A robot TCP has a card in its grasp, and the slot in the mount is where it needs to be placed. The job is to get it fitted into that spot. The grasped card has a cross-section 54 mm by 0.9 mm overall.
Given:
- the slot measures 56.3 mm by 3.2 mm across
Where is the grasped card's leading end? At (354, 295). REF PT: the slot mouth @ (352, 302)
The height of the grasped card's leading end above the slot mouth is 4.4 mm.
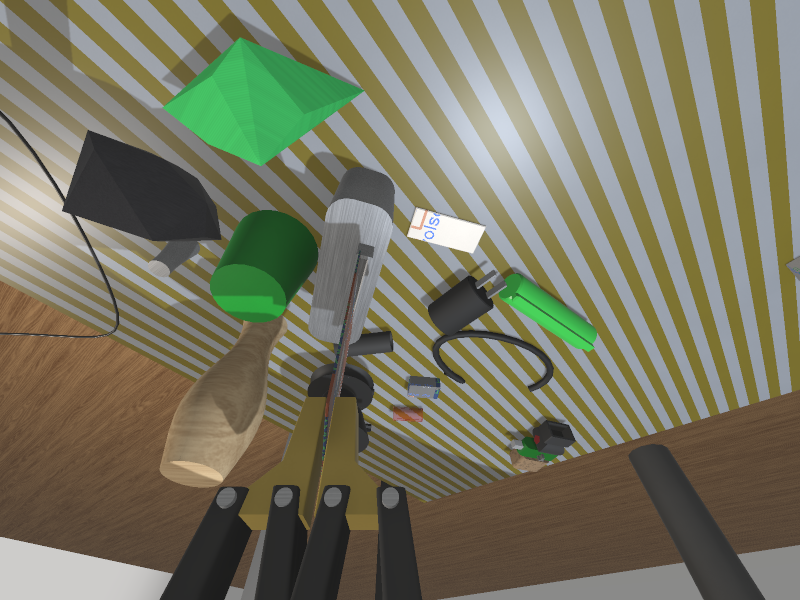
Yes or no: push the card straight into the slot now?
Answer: No. Turn the card 6.2° clockwise, as seen from its tail end. Move the card 8 mm further from the camera. Then guide it straight in.
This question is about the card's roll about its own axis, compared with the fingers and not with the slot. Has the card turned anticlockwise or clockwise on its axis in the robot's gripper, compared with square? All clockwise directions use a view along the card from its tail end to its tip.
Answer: Clockwise
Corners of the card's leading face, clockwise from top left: (359, 252), (360, 252), (351, 331), (349, 330)
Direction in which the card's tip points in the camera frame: [0.00, -0.60, 0.80]
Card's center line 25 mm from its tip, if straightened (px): (348, 328)
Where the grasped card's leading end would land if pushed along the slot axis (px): (355, 290)
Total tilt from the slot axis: 1.8°
